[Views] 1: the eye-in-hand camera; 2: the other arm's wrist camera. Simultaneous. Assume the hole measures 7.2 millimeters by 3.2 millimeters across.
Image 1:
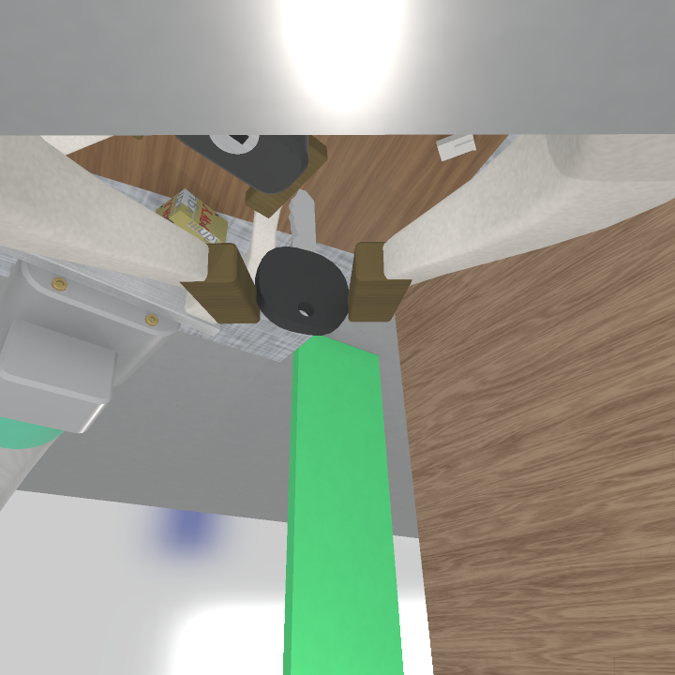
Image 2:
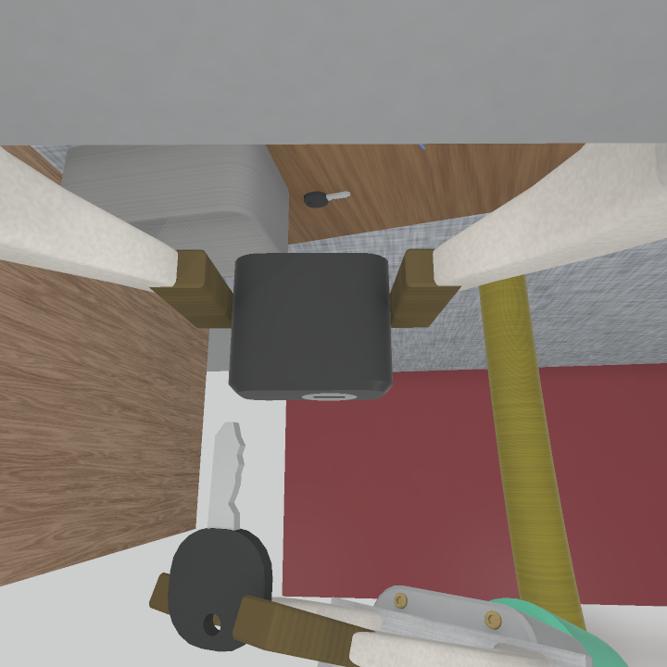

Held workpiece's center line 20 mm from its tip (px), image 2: x=224, y=517
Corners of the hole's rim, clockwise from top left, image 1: x=224, y=119, x=249, y=136, x=242, y=144, x=217, y=127
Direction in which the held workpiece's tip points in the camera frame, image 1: [-0.06, -0.84, 0.53]
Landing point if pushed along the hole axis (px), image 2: x=233, y=397

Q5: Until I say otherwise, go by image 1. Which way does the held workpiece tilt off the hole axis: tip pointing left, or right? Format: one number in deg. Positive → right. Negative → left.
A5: -1
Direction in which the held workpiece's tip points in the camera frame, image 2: [0.02, -0.97, 0.26]
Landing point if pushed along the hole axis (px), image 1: x=300, y=179
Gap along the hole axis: 5.6 mm

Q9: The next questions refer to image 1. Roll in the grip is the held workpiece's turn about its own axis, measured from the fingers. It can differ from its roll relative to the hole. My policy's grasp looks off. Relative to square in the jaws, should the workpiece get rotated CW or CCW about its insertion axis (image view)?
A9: CCW
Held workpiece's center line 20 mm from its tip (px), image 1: x=302, y=247
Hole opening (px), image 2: x=329, y=397
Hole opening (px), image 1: x=233, y=132

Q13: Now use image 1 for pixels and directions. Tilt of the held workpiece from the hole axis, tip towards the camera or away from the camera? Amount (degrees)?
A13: 1 degree towards
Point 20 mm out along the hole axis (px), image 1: x=226, y=184
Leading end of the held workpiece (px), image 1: x=300, y=193

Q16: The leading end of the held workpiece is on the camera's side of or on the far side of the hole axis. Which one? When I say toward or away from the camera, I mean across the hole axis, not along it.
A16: Far side
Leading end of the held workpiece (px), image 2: x=232, y=422

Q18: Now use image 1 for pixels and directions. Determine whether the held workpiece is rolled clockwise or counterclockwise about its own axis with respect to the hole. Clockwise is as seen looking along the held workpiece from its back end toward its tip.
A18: Counterclockwise

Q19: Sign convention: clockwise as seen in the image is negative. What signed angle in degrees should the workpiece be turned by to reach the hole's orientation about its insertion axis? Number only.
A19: -18

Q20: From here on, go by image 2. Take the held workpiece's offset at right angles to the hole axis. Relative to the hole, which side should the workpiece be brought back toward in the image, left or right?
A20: Right
